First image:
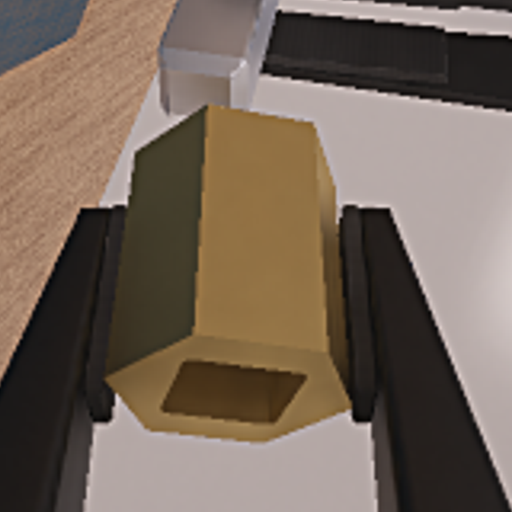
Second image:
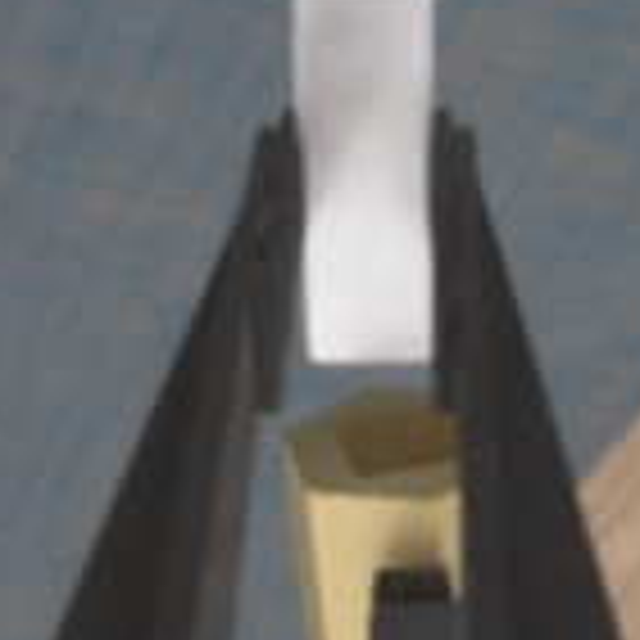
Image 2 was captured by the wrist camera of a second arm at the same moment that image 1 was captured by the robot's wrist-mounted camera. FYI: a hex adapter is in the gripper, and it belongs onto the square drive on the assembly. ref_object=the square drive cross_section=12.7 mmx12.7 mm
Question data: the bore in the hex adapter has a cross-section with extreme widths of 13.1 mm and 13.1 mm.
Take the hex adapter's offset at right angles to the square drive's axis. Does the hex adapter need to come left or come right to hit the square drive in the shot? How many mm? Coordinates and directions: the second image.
Left, 3 mm

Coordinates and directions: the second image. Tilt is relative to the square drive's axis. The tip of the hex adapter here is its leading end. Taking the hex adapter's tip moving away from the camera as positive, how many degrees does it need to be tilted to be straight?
-11°

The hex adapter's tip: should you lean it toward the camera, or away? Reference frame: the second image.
toward

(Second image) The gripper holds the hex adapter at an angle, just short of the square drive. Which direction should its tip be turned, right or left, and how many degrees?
Right, 4 degrees

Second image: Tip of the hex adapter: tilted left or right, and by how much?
Left by 4°

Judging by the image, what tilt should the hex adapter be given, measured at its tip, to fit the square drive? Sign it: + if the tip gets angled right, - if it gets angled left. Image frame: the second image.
4°

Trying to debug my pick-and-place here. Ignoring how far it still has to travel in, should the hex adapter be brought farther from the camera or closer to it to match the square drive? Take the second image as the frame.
Farther

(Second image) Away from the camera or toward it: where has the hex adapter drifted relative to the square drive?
Toward it
